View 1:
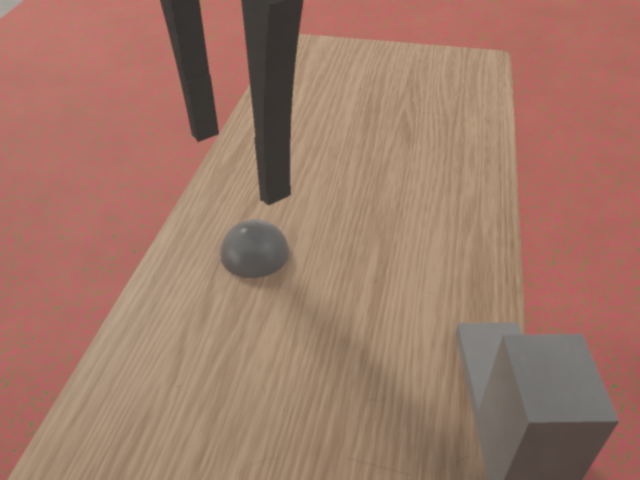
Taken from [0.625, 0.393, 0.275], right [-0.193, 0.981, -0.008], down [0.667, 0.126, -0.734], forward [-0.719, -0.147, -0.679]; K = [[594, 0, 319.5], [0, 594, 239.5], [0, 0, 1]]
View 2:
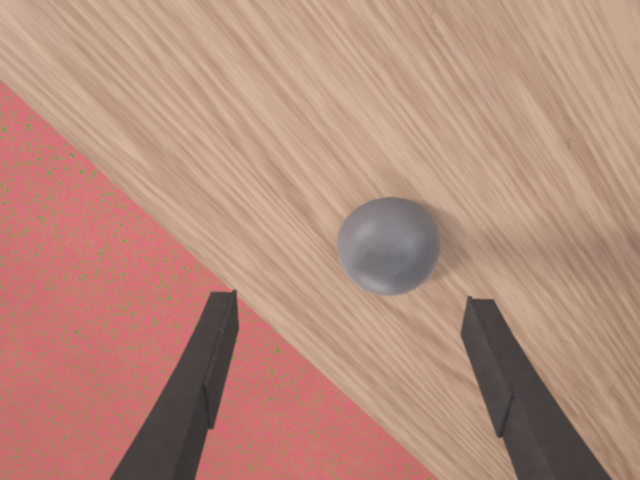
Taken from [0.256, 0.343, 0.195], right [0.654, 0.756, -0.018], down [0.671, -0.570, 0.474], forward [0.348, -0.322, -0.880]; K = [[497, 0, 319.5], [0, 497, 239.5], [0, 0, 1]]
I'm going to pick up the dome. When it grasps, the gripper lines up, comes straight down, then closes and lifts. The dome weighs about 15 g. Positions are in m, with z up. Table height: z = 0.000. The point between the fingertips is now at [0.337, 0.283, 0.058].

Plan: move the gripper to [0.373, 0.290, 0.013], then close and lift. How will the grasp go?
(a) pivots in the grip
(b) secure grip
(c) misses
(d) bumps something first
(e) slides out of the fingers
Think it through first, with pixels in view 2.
Open fingertips: [325, 288] and [499, 293]
Their height above the table: 0.013 m
Way in: clear.
The fingers overlap it by 0.009 m from their tips.
They meet a corner or a slope.
That's too steep for friction to hold.
Answer: e

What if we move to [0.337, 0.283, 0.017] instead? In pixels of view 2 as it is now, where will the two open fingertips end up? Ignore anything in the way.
[254, 248] and [439, 253]

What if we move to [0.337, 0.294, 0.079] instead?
[254, 330] and [514, 337]

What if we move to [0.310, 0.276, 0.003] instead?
[201, 198] and [382, 203]

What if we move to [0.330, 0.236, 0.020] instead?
[164, 303] and [341, 308]
